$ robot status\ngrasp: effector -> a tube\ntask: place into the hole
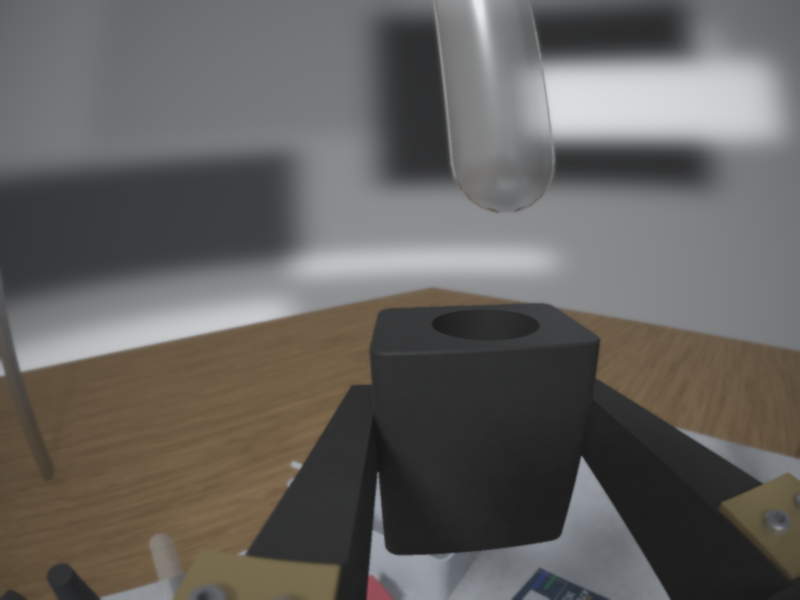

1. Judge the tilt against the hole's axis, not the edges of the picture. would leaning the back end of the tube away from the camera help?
no

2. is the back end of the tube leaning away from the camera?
yes

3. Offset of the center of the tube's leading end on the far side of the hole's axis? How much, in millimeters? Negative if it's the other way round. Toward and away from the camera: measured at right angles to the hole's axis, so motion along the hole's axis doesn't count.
5.4

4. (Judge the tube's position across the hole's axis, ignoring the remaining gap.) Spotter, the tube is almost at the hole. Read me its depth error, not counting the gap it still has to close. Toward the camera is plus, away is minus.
-5.4 mm

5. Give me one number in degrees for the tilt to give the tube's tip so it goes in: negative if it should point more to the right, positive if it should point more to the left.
+3°

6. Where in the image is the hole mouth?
[485, 322]

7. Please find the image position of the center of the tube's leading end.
[506, 212]

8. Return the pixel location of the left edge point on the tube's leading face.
[496, 212]

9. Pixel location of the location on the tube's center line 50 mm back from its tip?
[484, 20]

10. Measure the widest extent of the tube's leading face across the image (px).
21 px

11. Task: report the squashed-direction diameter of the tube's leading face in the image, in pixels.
1 px

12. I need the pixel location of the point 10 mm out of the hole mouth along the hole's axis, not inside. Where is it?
[486, 280]

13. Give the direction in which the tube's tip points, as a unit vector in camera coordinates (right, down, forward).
[0.08, 0.98, 0.18]

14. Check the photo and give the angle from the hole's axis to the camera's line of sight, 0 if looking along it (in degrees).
74 deg

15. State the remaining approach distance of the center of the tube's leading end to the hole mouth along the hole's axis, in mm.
25.3 mm

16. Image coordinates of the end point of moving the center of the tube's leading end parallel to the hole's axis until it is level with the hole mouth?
[505, 317]

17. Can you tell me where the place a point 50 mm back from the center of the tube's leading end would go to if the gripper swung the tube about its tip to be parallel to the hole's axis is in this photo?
[494, 17]

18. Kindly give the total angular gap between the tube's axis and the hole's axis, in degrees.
3 deg
